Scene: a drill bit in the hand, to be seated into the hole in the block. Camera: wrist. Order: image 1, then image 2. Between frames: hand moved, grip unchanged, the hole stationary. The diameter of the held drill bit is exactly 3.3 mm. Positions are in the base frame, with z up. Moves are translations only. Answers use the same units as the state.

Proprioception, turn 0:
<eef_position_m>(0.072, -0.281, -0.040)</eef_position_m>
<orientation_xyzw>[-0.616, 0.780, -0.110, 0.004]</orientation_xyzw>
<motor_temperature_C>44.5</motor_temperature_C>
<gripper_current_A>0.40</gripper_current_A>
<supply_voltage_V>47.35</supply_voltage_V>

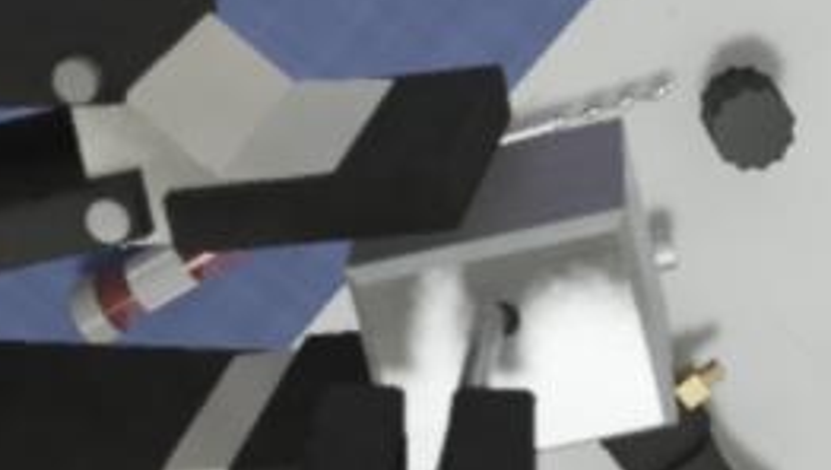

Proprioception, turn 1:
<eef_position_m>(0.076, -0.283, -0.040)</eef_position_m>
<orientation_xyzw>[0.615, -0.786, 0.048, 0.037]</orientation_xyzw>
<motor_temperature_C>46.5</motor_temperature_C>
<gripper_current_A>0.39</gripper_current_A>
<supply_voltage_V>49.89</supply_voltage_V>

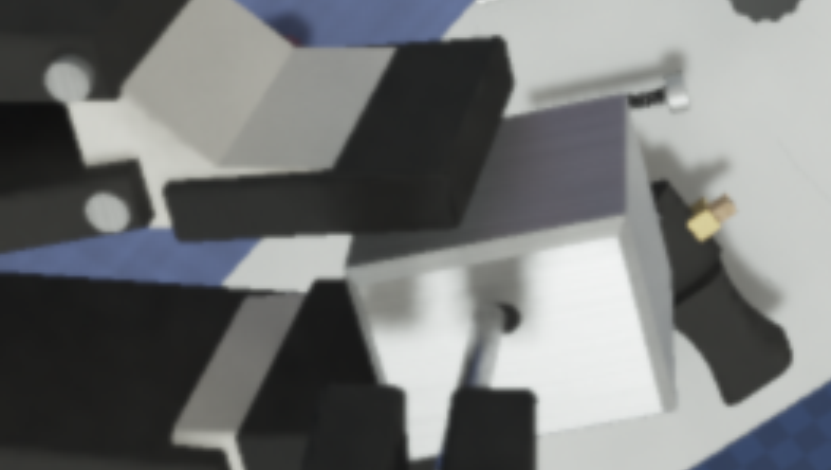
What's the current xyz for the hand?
(0.076, -0.283, -0.040)
